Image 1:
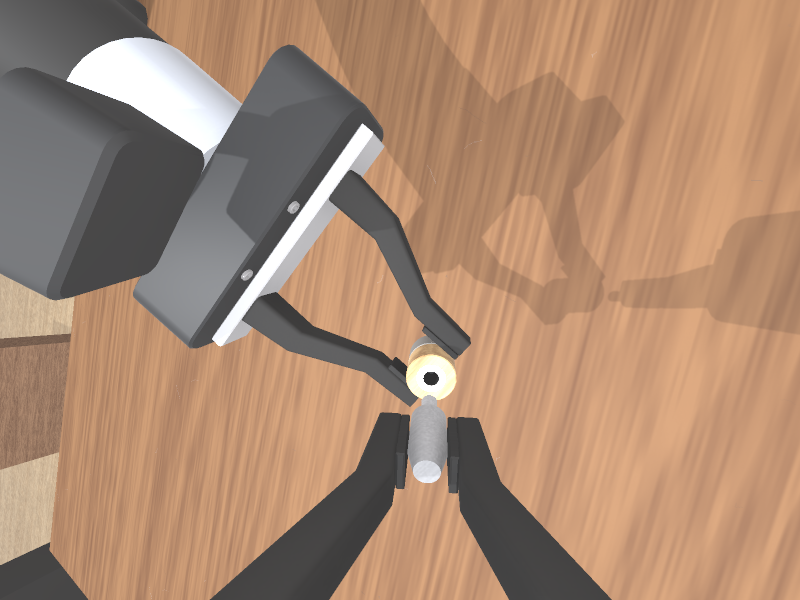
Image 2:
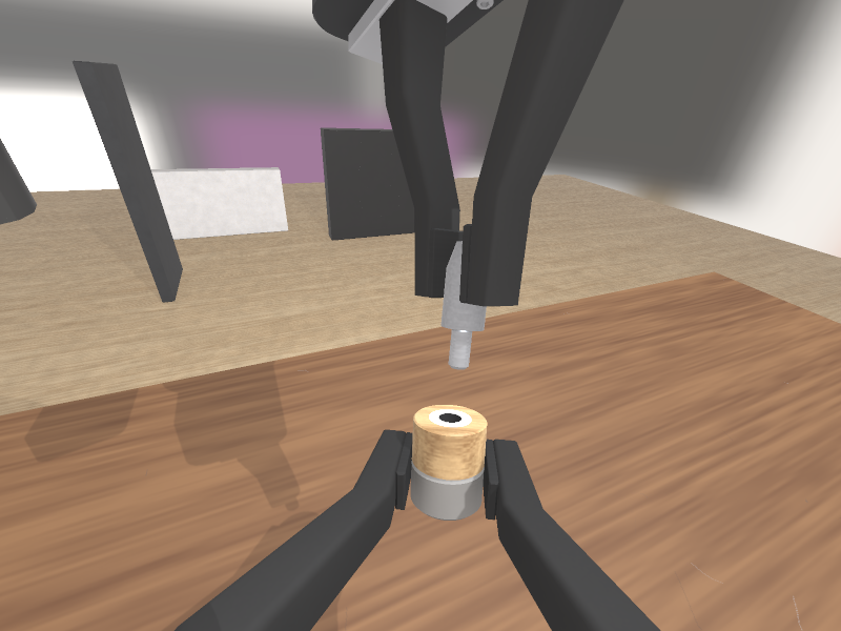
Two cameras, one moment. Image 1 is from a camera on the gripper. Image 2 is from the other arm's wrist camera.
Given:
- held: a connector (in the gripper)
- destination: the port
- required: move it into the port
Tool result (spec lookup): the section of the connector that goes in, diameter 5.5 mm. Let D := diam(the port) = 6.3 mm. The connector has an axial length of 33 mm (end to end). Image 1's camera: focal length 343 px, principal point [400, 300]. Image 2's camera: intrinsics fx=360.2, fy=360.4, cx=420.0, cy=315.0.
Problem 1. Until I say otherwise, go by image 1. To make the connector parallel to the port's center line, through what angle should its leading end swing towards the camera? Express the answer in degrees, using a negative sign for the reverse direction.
-3
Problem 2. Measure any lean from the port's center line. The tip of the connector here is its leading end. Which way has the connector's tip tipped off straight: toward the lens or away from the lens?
Toward the lens, by 3°.
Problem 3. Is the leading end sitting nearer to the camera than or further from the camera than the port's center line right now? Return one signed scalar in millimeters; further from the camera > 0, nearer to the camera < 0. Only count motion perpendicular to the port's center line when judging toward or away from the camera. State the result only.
1.5
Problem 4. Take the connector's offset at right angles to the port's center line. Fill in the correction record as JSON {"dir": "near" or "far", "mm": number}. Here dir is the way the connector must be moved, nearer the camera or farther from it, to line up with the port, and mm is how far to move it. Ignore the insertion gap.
{"dir": "near", "mm": 1.5}
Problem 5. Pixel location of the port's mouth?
[431, 378]
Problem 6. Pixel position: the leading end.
[429, 400]
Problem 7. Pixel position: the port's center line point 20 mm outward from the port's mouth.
[430, 405]
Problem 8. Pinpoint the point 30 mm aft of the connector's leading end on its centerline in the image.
[427, 462]
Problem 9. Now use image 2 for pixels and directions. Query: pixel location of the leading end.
[458, 367]
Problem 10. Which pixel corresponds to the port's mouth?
[450, 417]
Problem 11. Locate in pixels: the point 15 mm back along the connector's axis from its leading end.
[463, 312]
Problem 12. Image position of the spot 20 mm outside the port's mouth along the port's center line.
[454, 346]
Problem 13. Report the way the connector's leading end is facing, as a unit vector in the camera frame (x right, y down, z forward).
[-0.09, 0.99, 0.10]
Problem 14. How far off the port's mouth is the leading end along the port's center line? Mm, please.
14.0 mm
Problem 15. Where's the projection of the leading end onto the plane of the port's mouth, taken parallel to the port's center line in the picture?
[455, 417]
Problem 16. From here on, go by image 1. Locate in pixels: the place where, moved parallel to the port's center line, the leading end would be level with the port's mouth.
[429, 381]
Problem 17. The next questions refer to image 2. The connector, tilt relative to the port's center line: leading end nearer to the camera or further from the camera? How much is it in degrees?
nearer, 2°
